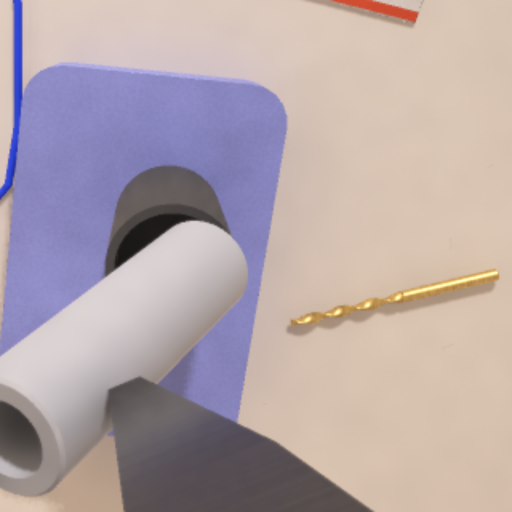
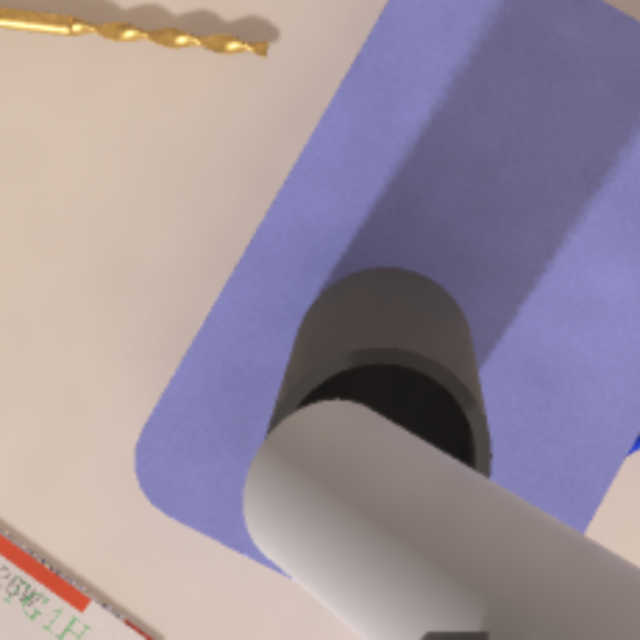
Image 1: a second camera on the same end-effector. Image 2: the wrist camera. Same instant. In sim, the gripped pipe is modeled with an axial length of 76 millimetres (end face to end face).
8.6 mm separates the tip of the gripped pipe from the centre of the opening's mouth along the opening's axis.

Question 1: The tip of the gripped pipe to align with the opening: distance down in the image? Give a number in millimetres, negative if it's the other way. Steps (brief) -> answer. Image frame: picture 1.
Tip at x=200, y=267, opening at x=171, y=269
Gap along the axis ≈ 8.6 mm
Pushed straight in, it lands at x=198, y=258
Its miss has a component of 12.1 px up in the image
Scale that way ≈ 4.2 px/mm
Offset = 12.1 / 4.2 = 2.9 mm
Answer: +2.9
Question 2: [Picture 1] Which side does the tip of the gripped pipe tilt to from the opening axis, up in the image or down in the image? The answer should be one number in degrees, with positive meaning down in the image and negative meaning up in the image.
-9
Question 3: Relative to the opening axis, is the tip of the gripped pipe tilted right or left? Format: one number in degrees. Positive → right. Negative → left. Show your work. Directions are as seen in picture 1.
Tip at x=200, y=267
50 mm back along its center line: x=86, y=367
If it were straight, that would be at x=215, y=343
The difference has a component of 127.1 px left
At about 5.8 px/mm, that's 127.1 / 5.8 = 21.9 mm
Its tail end leans asin(21.9 / 50) = 26° that way, so its tip points right
Answer: +26
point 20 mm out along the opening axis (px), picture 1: x=173, y=293
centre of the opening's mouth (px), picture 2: x=377, y=461
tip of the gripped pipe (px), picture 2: x=323, y=484
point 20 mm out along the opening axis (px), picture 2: x=374, y=511
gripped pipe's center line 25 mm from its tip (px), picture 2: x=414, y=549
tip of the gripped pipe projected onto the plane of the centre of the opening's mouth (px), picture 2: x=326, y=464
